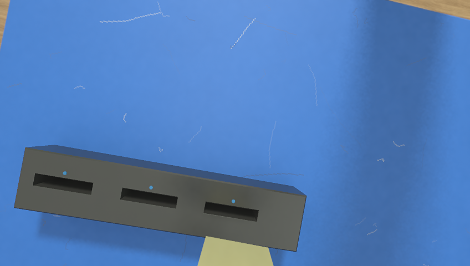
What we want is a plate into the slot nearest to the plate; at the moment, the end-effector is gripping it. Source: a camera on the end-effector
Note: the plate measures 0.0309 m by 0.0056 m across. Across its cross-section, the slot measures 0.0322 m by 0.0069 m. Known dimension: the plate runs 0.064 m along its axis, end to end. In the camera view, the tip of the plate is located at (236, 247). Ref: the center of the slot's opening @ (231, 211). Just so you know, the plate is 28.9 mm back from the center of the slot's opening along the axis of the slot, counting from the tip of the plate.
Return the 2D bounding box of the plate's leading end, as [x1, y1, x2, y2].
[203, 235, 268, 258]
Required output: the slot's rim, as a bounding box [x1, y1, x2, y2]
[203, 201, 258, 221]
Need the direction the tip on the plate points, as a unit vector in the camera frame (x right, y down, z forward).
[0.00, 0.00, 1.00]
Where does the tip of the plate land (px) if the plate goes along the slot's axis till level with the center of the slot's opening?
(232, 226)
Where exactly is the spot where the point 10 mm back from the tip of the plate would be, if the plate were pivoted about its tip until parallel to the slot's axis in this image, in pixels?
(237, 256)
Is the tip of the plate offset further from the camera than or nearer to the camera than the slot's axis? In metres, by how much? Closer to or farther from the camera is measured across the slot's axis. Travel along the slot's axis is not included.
0.009 m further
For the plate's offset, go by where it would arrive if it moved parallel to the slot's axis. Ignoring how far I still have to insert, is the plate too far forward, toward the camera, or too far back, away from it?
It's too far back.
